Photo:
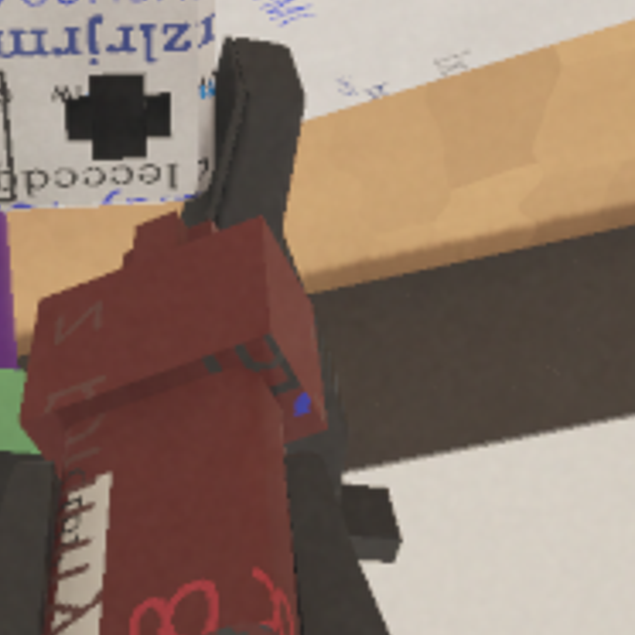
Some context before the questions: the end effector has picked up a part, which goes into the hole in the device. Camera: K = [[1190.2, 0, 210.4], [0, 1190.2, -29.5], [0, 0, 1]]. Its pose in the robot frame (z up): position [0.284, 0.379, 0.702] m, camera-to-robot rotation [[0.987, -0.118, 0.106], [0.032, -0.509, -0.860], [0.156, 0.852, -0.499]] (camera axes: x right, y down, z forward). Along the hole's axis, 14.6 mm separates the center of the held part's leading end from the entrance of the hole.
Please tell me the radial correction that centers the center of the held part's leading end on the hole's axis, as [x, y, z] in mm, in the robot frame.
[-5.8, 7.8, -4.9]

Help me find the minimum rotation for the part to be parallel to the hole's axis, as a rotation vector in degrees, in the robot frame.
[3, 4, -2]

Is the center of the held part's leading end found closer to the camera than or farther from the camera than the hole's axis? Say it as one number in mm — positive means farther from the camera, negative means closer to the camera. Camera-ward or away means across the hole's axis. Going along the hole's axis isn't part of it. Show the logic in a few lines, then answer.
Tip at (177, 251), hole at (118, 117)
Gap along the axis ≈ 14.6 mm
Pushed straight in, it lands at (170, 171)
Its miss has a component of 57.6 px farther from the camera
Scale that way ≈ 6.37 px/mm
Offset = 57.6 / 6.37 = 9.0 mm
So: 9.0

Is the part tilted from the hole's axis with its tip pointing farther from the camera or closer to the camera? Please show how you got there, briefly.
If it were straight, the part would be seen about 43° from end-on
It's seen about 40° from end-on
Its back end leans 43 - 40 = 3° closer to the camera, so its tip points farther from the camera
So: Farther

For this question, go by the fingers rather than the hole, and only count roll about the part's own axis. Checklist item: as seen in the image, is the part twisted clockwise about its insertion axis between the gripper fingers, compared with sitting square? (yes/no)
No

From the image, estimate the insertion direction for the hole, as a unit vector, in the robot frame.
[0.06, -0.50, -0.86]

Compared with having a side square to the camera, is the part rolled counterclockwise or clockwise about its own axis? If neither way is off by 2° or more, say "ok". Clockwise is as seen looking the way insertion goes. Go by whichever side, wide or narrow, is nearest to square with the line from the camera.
Counterclockwise

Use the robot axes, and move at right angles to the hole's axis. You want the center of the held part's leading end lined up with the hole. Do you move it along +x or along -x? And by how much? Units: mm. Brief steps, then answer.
Move right ≈ -6.0 mm, along [1.00, 0.01, 0.07]
Move farther from the camera ≈ -9.0 mm, along [-0.03, -0.87, 0.50]
x: -6.0 × 1.0 + -9.0 × -0.03 = -5.7 mm
So: 5.7 mm -x

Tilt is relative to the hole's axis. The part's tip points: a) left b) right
b

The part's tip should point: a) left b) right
a

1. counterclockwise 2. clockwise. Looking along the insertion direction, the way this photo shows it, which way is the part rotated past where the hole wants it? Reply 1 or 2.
1

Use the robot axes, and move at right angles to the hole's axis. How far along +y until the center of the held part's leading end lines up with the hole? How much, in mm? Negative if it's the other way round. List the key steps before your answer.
Move right ≈ -6.0 mm, along [1.00, 0.01, 0.07]
Move farther from the camera ≈ -9.0 mm, along [-0.03, -0.87, 0.50]
y: -6.0 × 0.01 + -9.0 × -0.87 = 7.8 mm
So: 7.8
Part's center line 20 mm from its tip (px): (174, 381)
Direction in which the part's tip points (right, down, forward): [-0.01, -0.45, 0.89]
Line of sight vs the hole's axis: 36°
